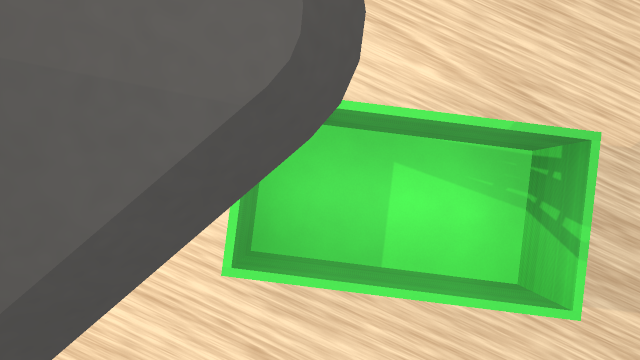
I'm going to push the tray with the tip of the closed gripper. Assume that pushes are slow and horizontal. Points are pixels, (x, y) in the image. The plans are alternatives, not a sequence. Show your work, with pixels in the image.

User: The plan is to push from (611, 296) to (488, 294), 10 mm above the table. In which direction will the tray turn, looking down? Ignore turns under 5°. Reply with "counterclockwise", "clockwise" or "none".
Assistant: Center of mass: (397, 201)
Looking along the push, its line passes 50 mm left of the center of mass.
Pushing on the left turns it clockwise.
Answer: clockwise

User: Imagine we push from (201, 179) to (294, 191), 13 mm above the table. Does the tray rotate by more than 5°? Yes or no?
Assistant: Center of mass: (397, 201)
Looking along the push, its line passes 1 mm right of the center of mass.
That leaves almost no lever to turn it.
Answer: No
